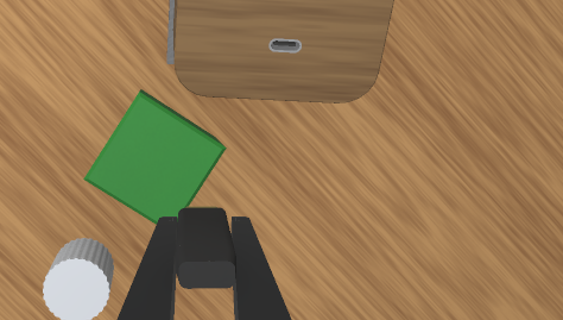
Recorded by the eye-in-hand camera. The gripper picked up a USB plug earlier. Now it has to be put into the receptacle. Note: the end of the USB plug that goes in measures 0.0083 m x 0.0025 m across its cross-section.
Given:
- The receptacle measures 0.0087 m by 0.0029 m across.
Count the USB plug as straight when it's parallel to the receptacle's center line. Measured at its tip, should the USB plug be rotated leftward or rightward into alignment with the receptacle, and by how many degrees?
Rightward, 4°

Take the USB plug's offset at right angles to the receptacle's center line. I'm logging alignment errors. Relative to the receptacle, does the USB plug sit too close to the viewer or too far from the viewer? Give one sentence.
It sits too far from the viewer.

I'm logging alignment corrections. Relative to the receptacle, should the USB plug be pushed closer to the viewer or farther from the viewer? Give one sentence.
It should be pushed closer to the viewer.

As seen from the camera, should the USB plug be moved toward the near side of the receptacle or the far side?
near

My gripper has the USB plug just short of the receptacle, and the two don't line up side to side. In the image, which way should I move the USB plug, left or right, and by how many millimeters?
Right, 30 mm

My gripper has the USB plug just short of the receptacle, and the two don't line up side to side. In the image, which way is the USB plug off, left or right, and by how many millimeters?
Left, 30 mm

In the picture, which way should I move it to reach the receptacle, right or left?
right

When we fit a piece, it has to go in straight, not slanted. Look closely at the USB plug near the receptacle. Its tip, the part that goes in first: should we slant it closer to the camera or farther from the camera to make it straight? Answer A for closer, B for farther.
A

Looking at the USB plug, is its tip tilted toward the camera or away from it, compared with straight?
away

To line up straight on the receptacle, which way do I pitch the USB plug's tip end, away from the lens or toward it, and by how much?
Toward the lens, 21°
